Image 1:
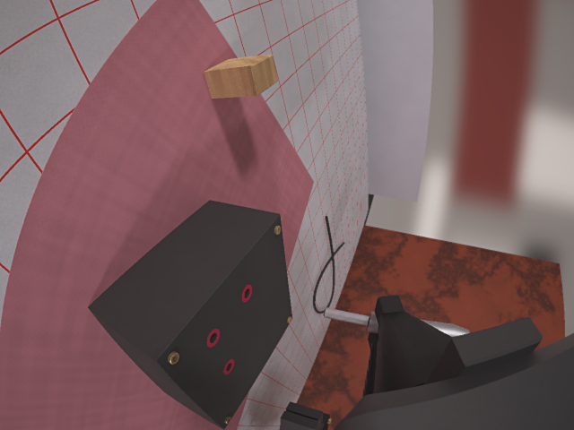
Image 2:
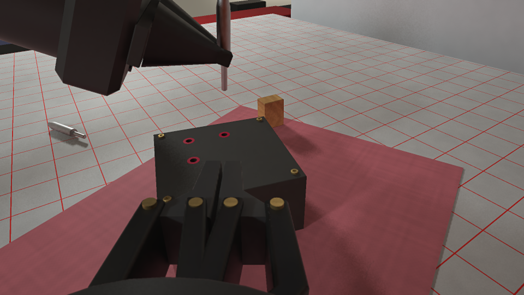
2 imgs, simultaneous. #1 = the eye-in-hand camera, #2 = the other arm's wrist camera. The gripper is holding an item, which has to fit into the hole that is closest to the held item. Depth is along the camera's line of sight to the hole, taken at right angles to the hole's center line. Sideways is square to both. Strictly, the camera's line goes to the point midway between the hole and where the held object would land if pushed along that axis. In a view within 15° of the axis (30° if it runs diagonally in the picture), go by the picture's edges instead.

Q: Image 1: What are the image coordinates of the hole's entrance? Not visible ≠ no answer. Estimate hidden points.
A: x=247, y=293
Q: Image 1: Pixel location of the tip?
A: x=324, y=312
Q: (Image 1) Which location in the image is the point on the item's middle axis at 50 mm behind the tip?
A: x=449, y=334
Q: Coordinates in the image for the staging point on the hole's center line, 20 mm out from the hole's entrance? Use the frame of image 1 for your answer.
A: x=289, y=307
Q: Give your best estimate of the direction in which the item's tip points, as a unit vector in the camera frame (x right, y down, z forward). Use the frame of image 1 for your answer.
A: [-0.93, -0.14, 0.34]
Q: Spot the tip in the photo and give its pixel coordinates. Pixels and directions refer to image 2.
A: x=224, y=90
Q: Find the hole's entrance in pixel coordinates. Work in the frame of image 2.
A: x=224, y=134
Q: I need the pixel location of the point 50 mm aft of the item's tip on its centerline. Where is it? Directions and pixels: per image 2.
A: x=223, y=8
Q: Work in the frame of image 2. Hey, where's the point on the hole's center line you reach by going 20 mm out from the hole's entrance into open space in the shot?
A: x=221, y=109
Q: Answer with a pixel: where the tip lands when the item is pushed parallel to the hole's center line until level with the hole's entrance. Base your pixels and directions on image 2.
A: x=228, y=134
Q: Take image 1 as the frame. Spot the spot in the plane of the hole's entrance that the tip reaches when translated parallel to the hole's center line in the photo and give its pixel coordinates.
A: x=250, y=288
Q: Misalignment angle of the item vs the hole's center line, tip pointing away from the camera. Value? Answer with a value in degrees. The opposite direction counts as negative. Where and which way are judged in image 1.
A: -2.9
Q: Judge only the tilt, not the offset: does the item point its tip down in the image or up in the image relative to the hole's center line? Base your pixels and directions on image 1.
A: Down
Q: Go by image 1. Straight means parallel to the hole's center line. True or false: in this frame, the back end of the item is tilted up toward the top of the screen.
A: True
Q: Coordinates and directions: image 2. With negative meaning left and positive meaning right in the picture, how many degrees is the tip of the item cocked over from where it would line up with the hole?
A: -4.4°
